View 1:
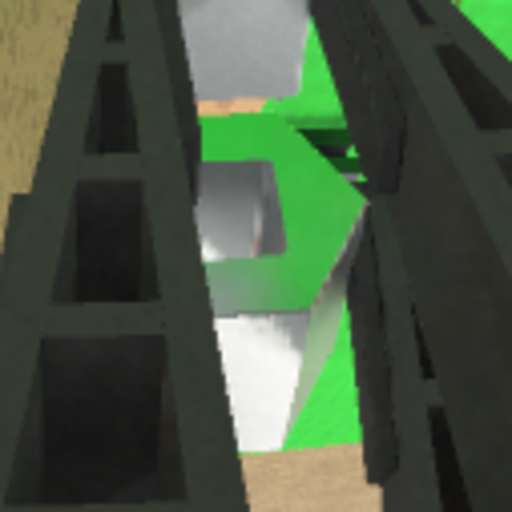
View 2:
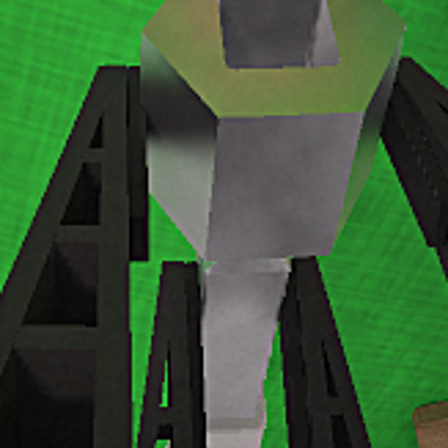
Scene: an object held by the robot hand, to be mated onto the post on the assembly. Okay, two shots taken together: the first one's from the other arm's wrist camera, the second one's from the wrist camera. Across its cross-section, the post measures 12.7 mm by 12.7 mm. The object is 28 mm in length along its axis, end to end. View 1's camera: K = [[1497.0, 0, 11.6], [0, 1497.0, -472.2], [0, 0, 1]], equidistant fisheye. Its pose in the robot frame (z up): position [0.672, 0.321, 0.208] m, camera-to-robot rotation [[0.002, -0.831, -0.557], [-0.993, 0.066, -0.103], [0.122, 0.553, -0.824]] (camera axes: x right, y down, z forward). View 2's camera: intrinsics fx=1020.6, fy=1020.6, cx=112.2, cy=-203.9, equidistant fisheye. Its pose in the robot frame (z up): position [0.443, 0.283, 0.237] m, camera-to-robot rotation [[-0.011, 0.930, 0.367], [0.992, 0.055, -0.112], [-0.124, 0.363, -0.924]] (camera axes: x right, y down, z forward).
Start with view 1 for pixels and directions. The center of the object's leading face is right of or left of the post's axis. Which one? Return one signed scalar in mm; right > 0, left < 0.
+1
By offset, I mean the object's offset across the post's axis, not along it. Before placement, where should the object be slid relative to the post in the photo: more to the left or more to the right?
It should be slid more to the left.
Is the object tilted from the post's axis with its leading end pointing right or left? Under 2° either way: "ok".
ok
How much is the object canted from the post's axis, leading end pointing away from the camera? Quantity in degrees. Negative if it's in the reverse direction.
0.0
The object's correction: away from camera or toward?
Away from the camera.
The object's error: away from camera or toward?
Toward the camera.
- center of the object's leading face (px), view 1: [217, 209]
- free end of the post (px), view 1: [223, 66]
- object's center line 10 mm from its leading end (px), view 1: [210, 266]
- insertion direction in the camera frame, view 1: [-0.02, -0.91, -0.42]
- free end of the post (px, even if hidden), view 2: [245, 230]
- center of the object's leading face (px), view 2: [256, 176]
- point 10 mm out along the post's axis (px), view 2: [251, 190]
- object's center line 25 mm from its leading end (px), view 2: [274, 45]
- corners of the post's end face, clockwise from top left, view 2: [208, 204], [276, 202], [284, 257], [212, 260]
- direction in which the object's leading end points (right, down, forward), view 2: [0.01, 0.86, 0.50]
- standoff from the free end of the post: 18 mm
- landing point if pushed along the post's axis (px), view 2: [245, 250]
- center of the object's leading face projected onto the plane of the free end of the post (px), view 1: [230, 92]
